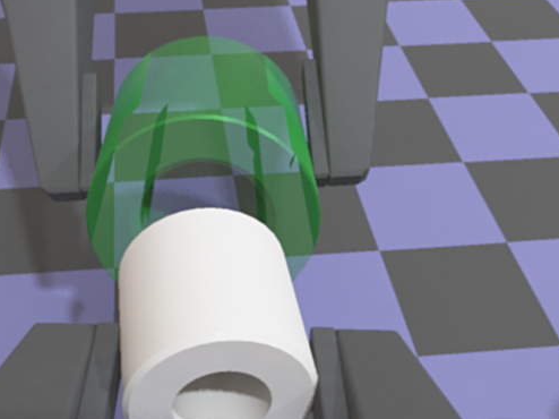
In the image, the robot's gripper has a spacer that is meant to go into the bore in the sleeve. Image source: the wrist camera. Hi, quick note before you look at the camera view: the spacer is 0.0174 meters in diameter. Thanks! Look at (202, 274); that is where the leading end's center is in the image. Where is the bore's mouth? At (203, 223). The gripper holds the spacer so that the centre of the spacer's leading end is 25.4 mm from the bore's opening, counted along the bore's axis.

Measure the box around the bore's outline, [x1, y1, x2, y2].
[139, 166, 266, 275]
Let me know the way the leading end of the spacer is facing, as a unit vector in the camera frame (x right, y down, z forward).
[-0.11, -0.56, 0.82]
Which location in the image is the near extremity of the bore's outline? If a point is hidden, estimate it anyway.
(204, 166)
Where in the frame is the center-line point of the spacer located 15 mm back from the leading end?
(219, 389)
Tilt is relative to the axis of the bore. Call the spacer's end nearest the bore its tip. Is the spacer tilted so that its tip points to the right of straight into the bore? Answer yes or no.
no
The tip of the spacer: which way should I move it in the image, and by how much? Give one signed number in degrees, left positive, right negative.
-7°
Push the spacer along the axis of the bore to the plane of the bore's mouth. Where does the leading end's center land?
(206, 161)
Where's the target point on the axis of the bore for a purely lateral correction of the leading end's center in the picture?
(198, 346)
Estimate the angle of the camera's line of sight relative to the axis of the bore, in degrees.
32 deg
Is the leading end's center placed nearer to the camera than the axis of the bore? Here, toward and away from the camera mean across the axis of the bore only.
yes
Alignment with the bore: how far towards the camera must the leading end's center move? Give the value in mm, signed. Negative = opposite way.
-9.6
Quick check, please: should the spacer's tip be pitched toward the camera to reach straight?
No
